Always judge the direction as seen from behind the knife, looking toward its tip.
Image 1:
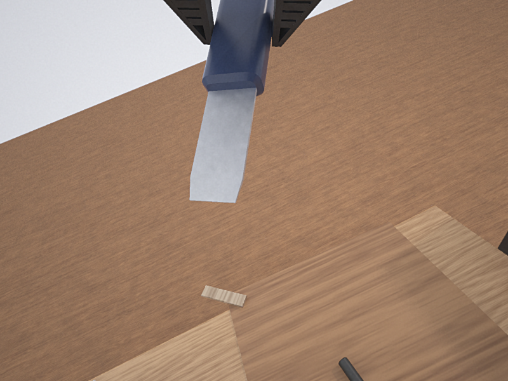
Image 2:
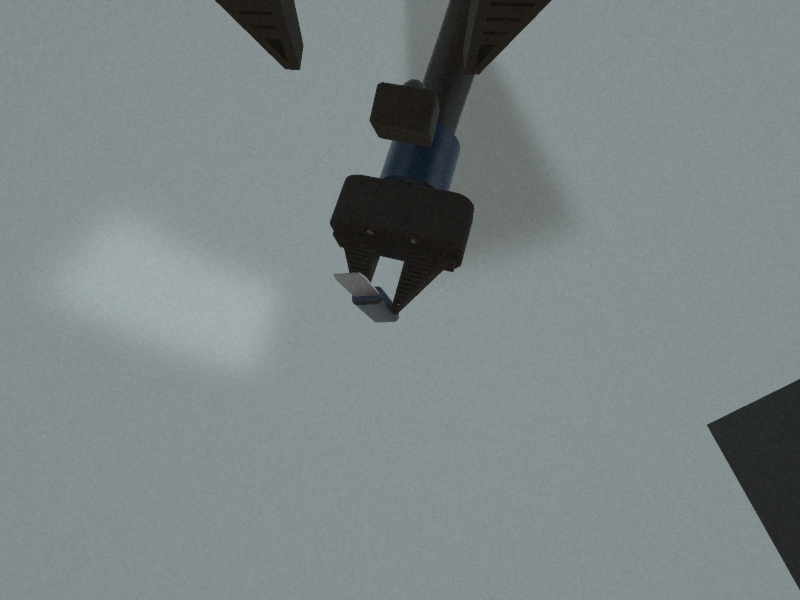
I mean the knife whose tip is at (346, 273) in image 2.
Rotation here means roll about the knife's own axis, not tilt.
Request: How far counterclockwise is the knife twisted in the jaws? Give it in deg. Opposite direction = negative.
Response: -15
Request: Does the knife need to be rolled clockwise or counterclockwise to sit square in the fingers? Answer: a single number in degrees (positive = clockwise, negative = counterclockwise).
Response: -15
